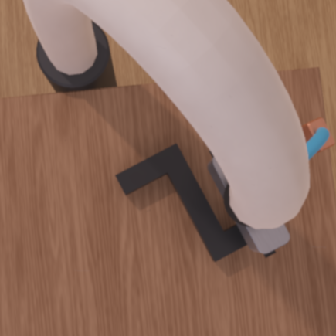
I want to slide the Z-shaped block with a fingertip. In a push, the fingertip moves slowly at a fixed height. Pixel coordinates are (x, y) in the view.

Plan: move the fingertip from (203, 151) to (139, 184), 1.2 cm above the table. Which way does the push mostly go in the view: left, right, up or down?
left

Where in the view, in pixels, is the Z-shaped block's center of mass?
(194, 202)

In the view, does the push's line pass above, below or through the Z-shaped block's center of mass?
Above it

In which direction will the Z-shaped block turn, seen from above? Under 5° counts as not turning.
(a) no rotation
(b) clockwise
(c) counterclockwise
c
